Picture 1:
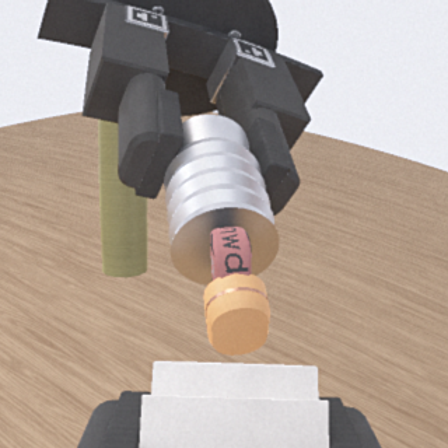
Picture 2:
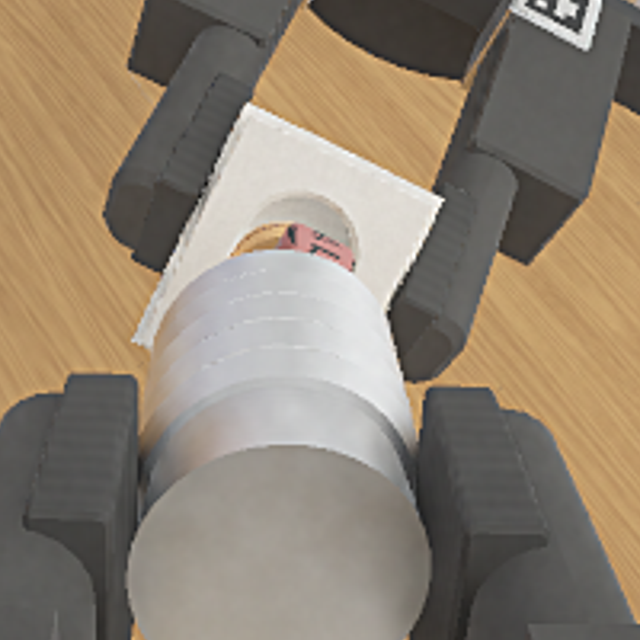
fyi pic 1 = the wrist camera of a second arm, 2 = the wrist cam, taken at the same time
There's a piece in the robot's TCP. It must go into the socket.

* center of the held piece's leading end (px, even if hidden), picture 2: (268, 289)

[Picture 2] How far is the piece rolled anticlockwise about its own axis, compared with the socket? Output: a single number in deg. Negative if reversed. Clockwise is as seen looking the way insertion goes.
-1.8

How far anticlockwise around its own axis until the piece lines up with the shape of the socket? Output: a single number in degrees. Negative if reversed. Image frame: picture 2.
1.8
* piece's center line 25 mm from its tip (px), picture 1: (226, 253)
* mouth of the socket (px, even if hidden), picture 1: (231, 389)

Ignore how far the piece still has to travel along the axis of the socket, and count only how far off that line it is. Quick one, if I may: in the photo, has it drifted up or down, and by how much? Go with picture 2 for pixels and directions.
Down, 1 mm

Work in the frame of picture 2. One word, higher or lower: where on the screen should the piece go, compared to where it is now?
higher
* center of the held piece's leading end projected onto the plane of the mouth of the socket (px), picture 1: (239, 391)
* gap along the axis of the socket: 14 mm

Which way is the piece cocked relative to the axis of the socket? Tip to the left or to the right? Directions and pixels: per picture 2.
left

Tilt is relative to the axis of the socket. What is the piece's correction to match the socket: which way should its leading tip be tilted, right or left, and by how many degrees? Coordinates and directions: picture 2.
Right, 1.6 degrees

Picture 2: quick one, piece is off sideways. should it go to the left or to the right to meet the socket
to the right

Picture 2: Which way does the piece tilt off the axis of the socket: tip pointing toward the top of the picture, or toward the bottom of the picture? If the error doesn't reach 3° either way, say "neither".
up

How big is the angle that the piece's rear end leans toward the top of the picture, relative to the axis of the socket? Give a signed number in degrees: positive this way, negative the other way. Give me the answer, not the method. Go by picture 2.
-15.1
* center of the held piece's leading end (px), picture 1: (240, 333)
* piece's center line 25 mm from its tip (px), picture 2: (271, 364)
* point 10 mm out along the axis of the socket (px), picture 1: (232, 346)
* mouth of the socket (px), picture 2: (286, 274)
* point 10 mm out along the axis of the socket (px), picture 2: (286, 280)

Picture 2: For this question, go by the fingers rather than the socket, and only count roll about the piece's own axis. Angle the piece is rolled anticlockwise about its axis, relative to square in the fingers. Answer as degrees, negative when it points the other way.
-25.3
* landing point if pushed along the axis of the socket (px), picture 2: (269, 280)

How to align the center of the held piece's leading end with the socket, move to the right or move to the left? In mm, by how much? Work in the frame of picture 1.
2 mm left

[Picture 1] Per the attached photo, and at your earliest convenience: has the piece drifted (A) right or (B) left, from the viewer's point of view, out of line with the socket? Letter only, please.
A

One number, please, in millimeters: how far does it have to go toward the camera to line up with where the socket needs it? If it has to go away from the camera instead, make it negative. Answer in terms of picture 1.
+2 mm

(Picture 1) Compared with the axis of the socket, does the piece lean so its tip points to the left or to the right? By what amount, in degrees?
8.6° right

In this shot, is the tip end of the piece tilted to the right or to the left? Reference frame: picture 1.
It's tilted to the right.
